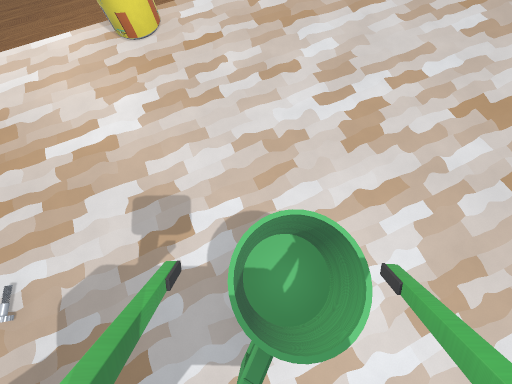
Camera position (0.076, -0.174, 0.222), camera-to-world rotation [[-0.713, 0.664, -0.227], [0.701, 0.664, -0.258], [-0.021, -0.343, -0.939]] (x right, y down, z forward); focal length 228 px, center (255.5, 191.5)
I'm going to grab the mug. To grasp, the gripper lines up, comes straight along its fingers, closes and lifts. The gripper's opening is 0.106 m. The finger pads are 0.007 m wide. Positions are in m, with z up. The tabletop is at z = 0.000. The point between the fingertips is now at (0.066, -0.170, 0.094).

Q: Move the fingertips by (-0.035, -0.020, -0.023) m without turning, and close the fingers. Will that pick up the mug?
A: No

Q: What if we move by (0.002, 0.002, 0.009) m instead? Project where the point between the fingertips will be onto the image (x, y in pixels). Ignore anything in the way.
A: (281, 271)

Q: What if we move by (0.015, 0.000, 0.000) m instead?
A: (260, 288)
